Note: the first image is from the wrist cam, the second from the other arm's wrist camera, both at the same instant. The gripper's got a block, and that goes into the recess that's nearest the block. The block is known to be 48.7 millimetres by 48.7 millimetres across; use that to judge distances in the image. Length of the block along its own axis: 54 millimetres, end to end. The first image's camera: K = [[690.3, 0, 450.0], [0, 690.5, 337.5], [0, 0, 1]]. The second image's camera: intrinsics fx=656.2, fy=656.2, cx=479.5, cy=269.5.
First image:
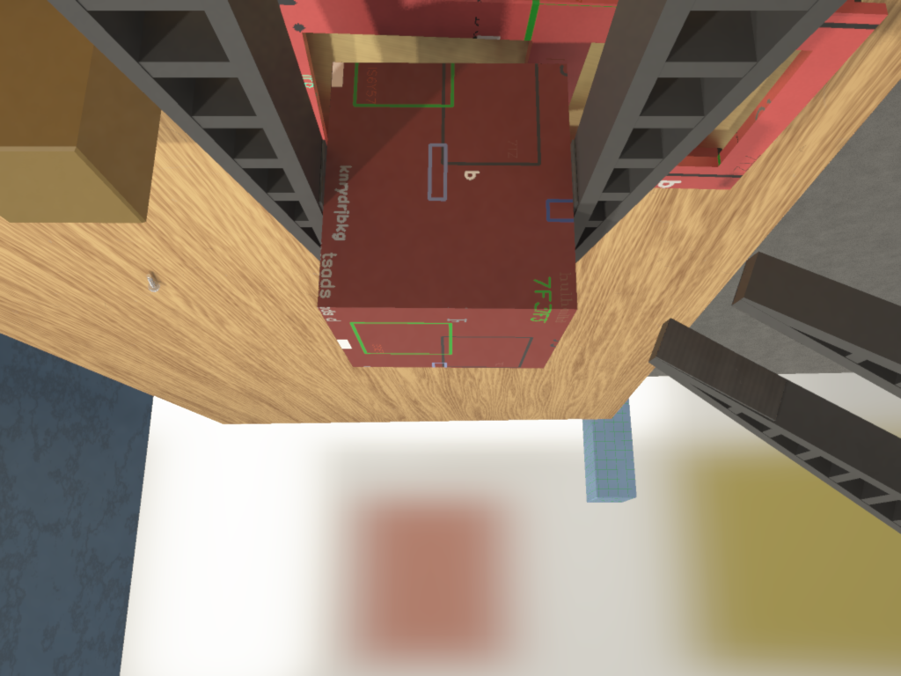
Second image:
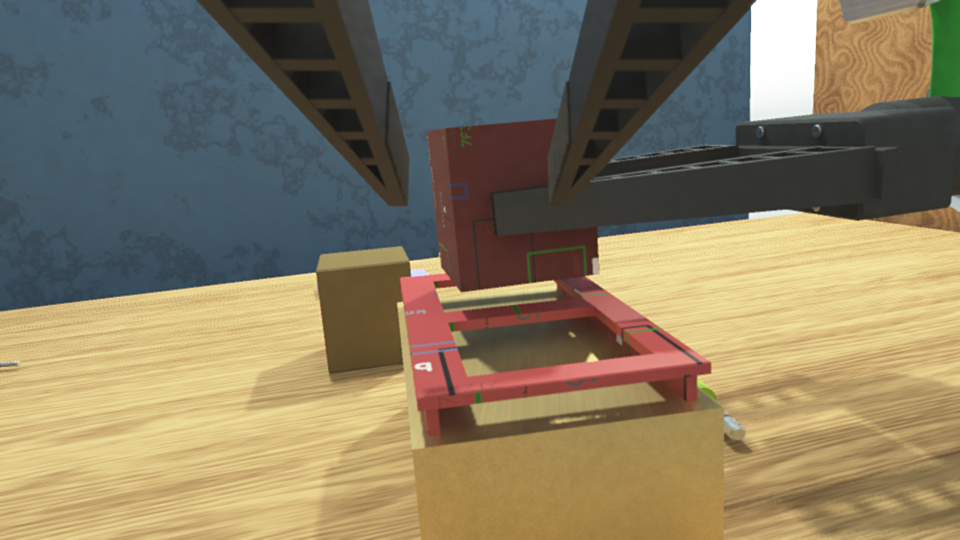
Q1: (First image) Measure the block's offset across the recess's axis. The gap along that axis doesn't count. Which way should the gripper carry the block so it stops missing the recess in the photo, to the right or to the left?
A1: It should carry it to the left.

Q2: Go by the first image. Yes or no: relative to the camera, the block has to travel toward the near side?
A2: No

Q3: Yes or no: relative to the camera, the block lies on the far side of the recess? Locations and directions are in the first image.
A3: No

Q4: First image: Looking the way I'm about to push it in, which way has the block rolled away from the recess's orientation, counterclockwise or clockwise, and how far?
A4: Counterclockwise, 3°.

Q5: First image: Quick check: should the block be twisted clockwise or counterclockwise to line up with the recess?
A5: clockwise

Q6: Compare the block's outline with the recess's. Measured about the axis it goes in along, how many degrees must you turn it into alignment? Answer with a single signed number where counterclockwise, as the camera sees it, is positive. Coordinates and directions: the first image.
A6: -3 degrees
